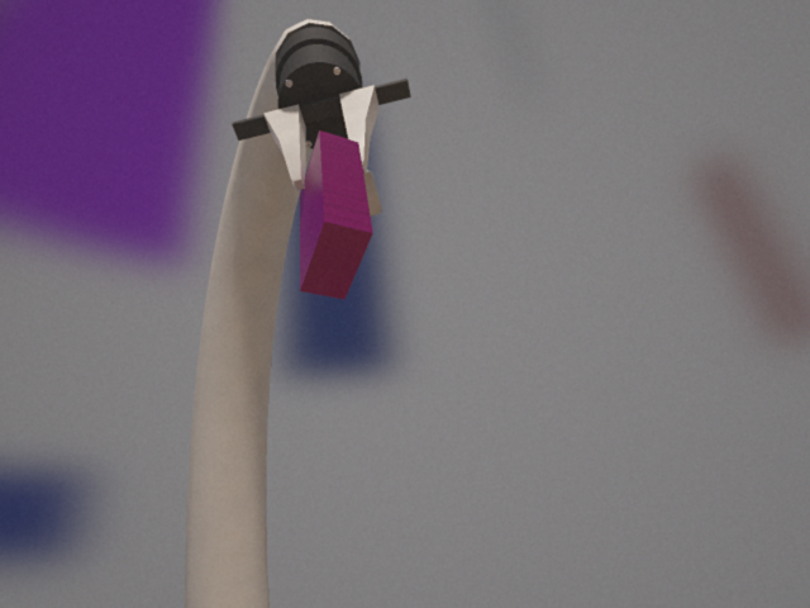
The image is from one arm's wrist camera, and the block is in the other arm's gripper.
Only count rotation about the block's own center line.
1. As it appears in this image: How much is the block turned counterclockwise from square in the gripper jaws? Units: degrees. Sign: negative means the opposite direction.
-32
